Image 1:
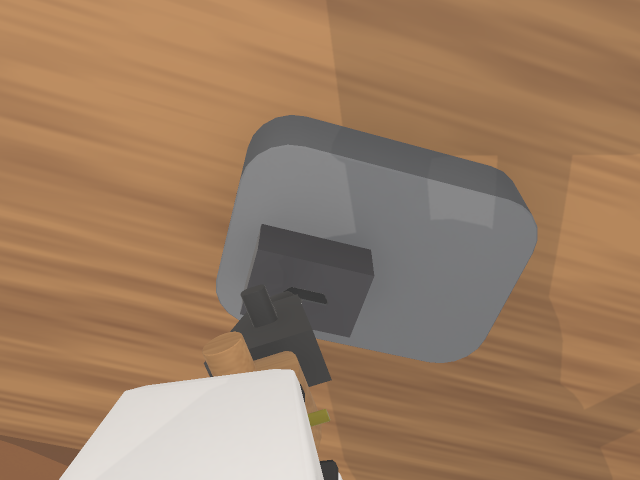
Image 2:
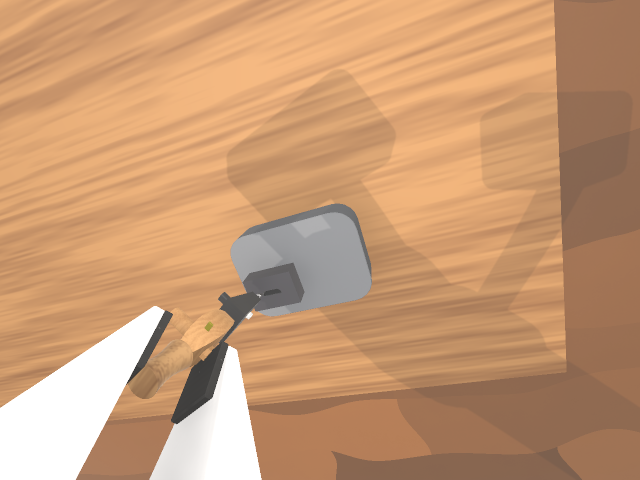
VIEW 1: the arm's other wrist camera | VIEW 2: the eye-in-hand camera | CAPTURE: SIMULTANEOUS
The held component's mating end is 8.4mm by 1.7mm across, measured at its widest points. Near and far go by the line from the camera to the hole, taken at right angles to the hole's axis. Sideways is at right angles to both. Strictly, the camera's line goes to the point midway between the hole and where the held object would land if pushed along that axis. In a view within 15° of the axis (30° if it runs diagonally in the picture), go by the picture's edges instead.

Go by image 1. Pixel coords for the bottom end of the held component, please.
(280, 295)

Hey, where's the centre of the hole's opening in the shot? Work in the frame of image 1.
(305, 295)

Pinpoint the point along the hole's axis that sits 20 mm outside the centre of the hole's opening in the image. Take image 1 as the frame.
(303, 369)

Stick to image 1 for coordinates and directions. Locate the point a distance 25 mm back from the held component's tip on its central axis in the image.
(269, 361)

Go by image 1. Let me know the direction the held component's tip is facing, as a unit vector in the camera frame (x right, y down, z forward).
[-0.01, -0.31, 0.95]

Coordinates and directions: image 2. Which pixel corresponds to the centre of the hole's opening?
(271, 292)

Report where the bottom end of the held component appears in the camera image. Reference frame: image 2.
(259, 296)

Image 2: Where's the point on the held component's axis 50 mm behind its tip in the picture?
(181, 353)

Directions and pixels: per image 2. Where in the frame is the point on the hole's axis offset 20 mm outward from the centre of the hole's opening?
(256, 319)

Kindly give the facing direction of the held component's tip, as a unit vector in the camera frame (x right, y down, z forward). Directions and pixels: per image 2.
[0.27, -0.17, 0.95]

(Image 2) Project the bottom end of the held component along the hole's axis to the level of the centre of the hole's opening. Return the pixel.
(261, 294)

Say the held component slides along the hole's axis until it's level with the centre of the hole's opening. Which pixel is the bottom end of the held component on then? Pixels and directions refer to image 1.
(281, 288)

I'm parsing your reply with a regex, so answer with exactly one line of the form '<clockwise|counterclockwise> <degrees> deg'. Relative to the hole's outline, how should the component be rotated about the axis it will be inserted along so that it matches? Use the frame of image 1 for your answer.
clockwise 34.8 deg

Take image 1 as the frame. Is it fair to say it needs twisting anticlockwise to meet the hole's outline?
No

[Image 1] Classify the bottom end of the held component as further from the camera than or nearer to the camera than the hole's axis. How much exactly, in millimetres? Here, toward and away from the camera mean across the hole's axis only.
nearer, 1.3 mm

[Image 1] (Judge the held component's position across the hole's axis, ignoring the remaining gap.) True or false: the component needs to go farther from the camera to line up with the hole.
True

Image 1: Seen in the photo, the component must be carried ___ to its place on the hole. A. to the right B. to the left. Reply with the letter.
A

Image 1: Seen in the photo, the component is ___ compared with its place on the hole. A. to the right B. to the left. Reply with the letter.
B

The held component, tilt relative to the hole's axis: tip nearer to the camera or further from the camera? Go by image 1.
further

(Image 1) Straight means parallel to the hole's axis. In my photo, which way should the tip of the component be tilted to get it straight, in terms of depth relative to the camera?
Toward the camera

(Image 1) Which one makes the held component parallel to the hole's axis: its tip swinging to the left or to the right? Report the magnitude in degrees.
left, 1.3°
